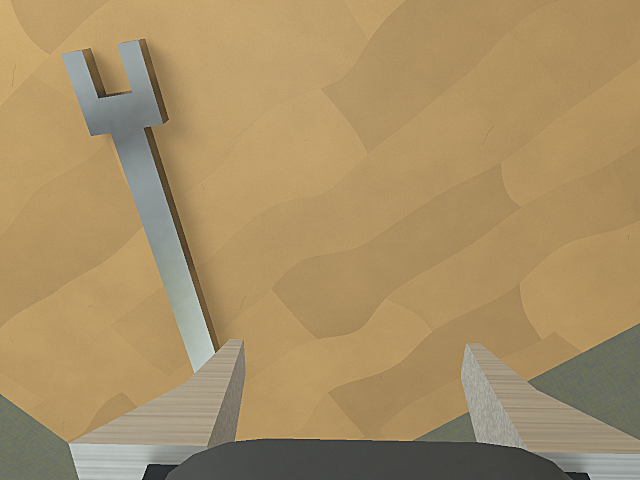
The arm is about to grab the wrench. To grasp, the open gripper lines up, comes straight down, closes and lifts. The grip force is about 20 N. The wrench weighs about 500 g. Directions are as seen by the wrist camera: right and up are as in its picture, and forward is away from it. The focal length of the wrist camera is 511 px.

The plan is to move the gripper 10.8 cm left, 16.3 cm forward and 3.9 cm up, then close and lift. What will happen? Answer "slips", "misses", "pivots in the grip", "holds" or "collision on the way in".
misses
